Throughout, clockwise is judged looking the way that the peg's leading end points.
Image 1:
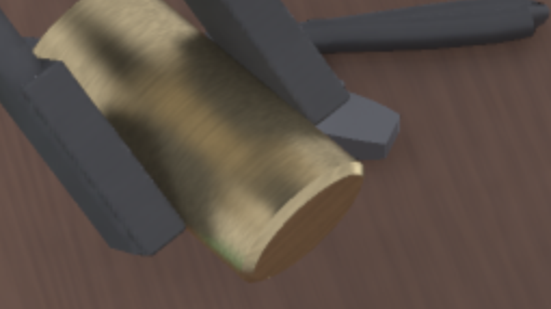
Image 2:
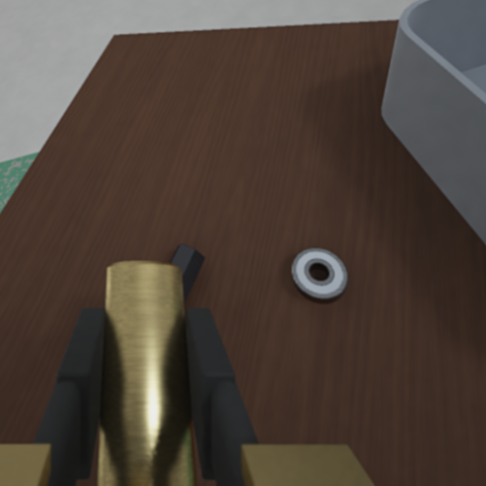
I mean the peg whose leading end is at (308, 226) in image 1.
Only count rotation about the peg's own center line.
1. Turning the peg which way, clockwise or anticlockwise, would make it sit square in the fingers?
Anticlockwise
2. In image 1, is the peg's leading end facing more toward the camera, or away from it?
Toward
